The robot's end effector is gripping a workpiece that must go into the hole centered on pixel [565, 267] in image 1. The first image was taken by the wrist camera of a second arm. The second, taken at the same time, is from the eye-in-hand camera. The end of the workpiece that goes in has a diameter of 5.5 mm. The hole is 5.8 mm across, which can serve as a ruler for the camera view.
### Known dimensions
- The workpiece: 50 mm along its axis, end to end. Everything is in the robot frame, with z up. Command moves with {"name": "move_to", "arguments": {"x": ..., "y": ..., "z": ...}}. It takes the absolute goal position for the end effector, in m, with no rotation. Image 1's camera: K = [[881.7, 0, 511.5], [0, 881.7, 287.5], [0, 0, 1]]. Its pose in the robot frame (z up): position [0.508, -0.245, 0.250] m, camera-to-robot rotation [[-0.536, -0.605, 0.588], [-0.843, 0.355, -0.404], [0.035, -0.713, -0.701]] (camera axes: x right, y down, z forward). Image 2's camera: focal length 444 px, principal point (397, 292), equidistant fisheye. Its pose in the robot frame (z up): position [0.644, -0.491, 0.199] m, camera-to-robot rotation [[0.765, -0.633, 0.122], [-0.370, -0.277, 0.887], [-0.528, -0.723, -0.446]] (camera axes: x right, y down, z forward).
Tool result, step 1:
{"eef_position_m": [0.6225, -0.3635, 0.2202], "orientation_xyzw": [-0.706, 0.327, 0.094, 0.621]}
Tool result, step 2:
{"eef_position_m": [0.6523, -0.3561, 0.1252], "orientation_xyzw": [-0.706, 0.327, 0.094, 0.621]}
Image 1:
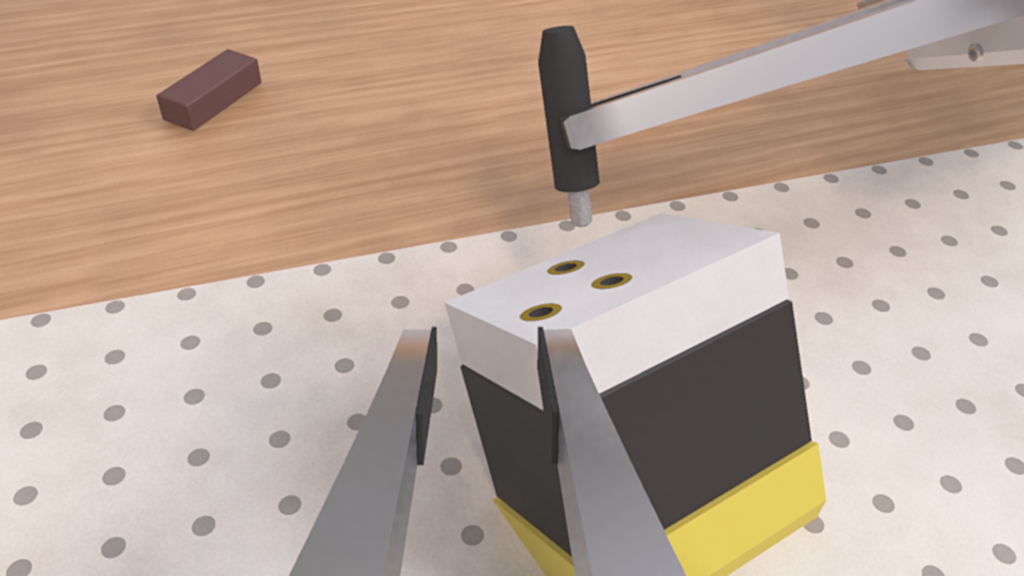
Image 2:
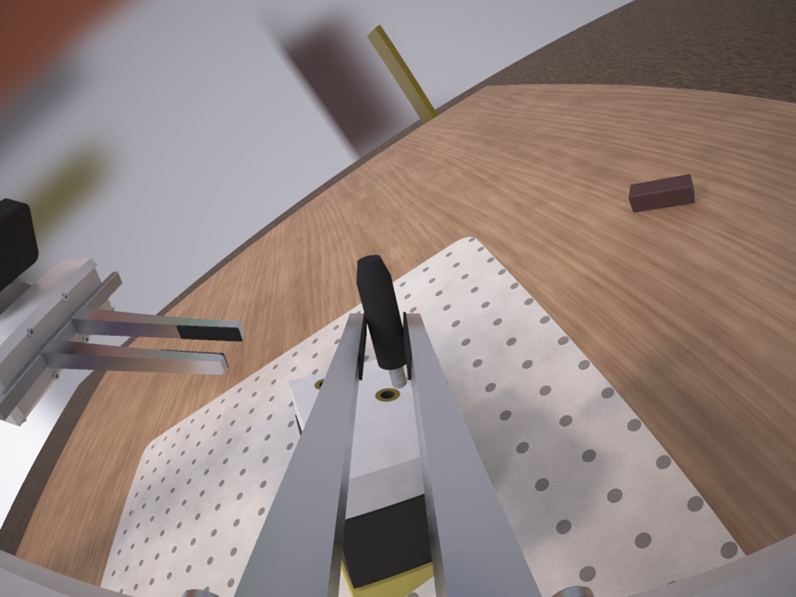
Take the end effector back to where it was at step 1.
{"name": "move_to", "arguments": {"x": 0.6225, "y": -0.3635, "z": 0.2202}}
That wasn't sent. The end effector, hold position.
{"name": "move_to", "arguments": {"x": 0.6523, "y": -0.3561, "z": 0.1252}}
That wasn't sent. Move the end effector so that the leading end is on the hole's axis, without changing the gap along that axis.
{"name": "move_to", "arguments": {"x": 0.6502, "y": -0.3472, "z": 0.1264}}
